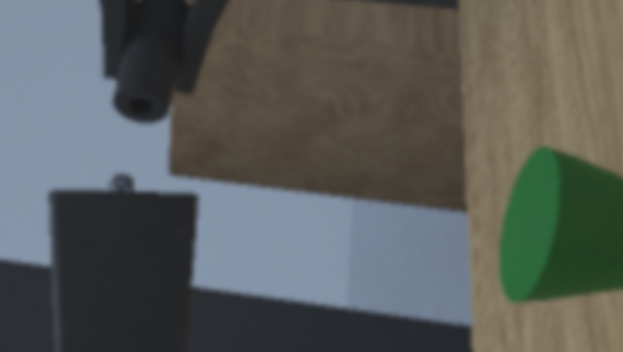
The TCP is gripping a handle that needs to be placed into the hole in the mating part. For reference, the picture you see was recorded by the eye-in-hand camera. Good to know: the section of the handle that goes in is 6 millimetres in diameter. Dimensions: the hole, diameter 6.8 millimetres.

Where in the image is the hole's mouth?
(140, 106)
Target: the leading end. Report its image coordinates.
(121, 179)
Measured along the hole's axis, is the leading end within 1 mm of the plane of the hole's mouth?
no
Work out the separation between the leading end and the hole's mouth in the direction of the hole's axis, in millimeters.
22.9 mm
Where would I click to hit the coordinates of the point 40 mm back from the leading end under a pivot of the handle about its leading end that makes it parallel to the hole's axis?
(83, 334)
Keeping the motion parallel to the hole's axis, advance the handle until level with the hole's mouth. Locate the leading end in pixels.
(140, 100)
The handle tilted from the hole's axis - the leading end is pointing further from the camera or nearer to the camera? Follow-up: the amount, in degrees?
0°
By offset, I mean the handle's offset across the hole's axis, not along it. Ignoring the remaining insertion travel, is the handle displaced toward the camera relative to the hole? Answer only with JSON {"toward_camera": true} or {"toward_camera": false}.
{"toward_camera": true}
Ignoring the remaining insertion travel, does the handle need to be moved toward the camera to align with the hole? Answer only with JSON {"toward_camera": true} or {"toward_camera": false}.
{"toward_camera": false}
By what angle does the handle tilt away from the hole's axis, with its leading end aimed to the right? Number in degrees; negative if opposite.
-11
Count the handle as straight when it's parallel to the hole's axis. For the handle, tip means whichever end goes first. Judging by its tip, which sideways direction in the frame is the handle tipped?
Left
